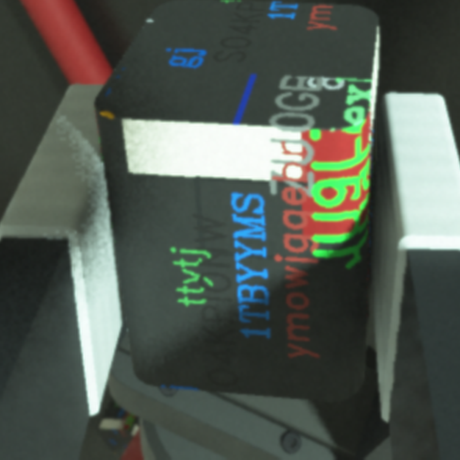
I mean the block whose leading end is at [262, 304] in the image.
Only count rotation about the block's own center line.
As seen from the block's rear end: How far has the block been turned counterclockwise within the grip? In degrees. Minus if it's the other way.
-6.4
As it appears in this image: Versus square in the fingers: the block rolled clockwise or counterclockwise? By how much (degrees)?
Clockwise, 6.4°
